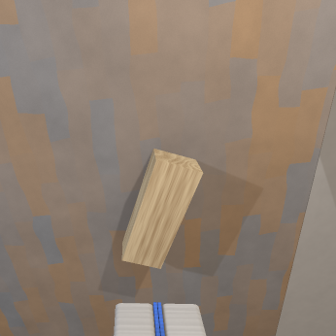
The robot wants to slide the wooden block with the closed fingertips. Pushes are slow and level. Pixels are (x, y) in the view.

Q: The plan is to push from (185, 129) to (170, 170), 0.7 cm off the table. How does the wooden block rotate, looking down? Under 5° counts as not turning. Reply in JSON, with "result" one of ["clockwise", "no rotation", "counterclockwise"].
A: {"result": "no rotation"}
